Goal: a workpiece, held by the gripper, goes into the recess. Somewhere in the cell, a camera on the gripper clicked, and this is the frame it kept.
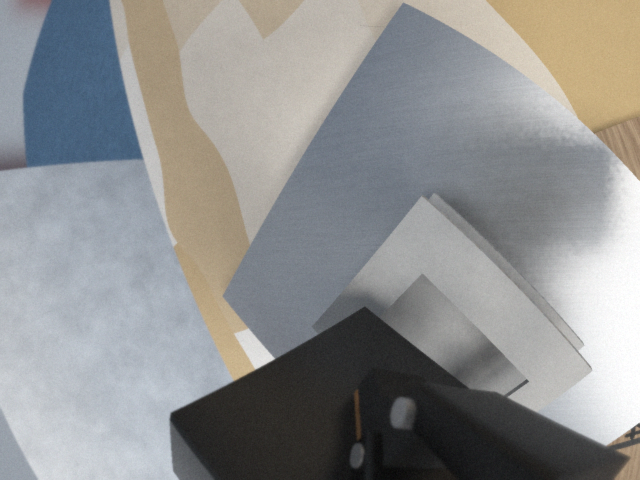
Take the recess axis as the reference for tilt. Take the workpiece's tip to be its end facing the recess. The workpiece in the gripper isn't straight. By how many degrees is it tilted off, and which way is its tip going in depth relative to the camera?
3°, tip toward the camera

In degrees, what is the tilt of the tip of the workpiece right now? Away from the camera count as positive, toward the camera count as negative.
-3°

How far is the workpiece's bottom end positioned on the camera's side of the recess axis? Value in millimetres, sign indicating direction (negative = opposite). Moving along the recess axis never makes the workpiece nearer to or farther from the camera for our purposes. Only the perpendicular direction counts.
-6.7

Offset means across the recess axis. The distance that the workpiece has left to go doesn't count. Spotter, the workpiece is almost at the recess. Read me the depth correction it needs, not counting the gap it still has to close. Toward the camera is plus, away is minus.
+6.7 mm

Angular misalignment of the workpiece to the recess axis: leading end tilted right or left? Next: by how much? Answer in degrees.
Right, 7°

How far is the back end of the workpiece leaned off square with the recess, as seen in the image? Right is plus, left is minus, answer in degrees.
-7°

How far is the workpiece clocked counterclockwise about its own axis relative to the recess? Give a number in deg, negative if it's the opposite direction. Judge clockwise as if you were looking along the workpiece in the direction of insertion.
+12

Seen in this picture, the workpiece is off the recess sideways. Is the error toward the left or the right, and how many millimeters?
Toward the left, 6.2 mm

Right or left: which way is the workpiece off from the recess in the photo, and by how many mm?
Left, 6.2 mm
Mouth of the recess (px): [442, 360]
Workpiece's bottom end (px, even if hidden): [405, 390]
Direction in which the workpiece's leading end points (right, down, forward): [0.64, -0.18, 0.75]
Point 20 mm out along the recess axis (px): [426, 393]
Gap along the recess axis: 15.1 mm
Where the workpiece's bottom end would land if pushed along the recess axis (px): [418, 367]
